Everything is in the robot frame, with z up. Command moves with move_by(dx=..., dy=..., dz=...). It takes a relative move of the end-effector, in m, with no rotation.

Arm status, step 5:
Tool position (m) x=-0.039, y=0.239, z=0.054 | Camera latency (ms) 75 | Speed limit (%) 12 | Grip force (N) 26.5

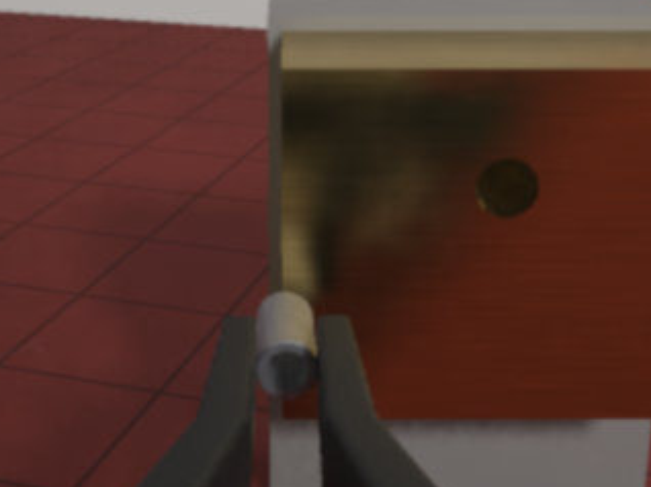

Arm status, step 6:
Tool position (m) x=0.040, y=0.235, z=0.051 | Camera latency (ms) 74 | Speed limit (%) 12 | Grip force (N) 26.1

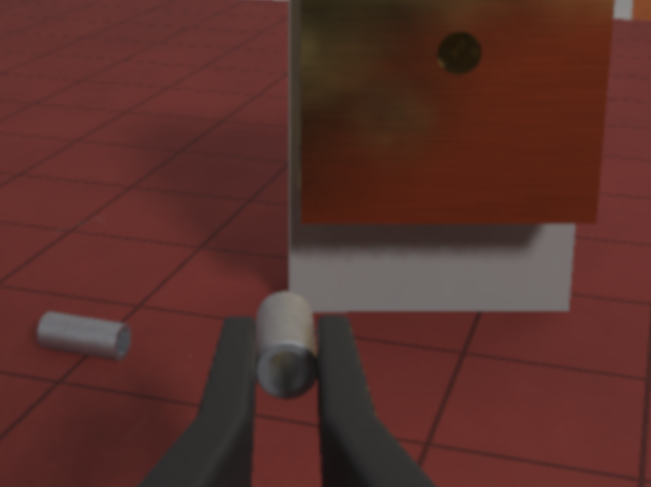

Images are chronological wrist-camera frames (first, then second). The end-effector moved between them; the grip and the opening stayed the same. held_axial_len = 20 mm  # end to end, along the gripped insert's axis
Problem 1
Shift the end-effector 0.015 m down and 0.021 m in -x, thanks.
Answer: move_by(dx=-0.021, dy=0.000, dz=-0.015)
